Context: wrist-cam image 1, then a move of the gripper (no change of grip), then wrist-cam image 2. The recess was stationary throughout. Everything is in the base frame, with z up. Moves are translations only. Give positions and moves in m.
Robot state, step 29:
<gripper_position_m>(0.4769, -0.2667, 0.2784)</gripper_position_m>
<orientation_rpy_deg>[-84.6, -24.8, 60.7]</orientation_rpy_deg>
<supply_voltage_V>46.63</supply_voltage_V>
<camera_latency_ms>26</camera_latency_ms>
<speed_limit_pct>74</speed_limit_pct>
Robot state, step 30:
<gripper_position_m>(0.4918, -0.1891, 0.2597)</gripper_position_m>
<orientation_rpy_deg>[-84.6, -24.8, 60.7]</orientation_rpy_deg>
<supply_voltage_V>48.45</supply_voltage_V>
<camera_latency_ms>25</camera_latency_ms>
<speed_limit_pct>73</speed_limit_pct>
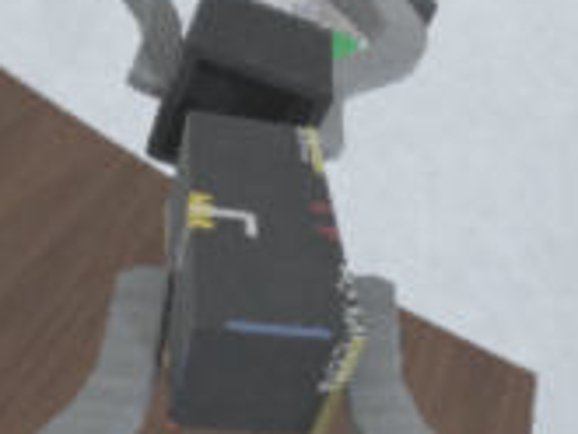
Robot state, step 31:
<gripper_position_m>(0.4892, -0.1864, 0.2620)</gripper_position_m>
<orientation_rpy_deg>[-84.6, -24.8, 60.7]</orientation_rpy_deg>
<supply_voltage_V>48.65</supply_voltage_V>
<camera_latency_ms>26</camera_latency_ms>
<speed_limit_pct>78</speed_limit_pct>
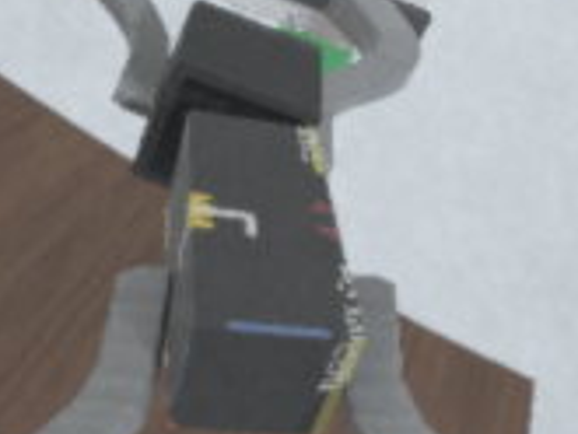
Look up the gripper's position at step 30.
(0.4918, -0.1891, 0.2597)

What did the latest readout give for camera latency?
26 ms

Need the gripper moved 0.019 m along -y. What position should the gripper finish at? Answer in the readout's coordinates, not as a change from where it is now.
(0.4892, -0.2054, 0.2620)
